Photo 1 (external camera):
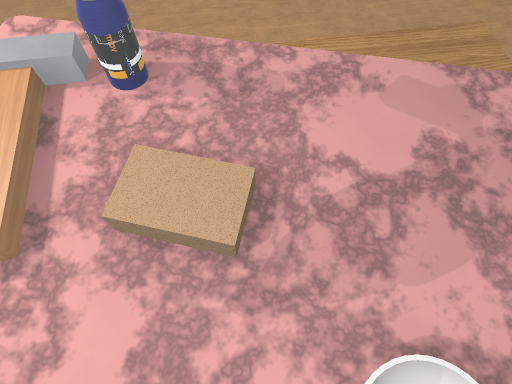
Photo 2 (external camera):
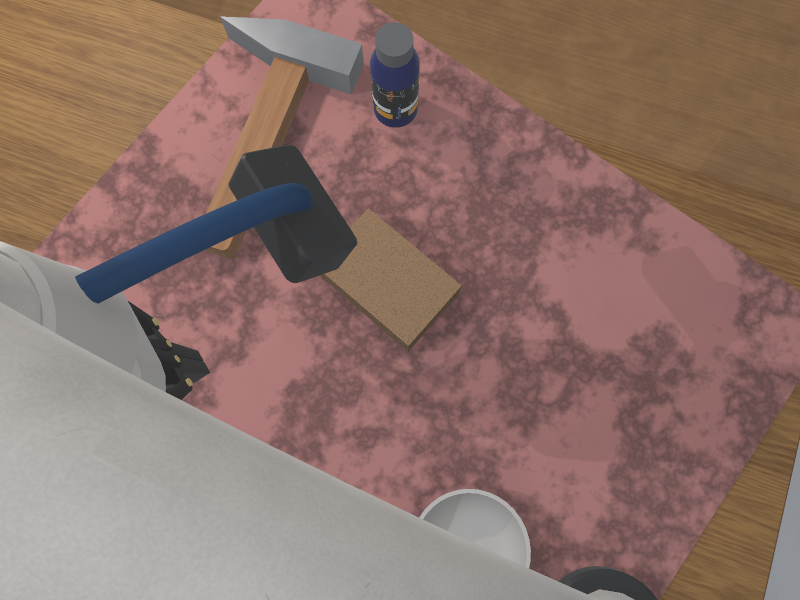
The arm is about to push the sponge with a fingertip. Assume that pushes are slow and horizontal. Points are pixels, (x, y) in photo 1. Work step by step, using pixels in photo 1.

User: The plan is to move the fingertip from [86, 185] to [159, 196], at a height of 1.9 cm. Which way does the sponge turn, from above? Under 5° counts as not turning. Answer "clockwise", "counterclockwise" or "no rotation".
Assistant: Center of mass: [184, 199]
Looking along the push, its line passes 0.3 cm right of the center of mass.
That leaves almost no lever to turn it.
Answer: no rotation
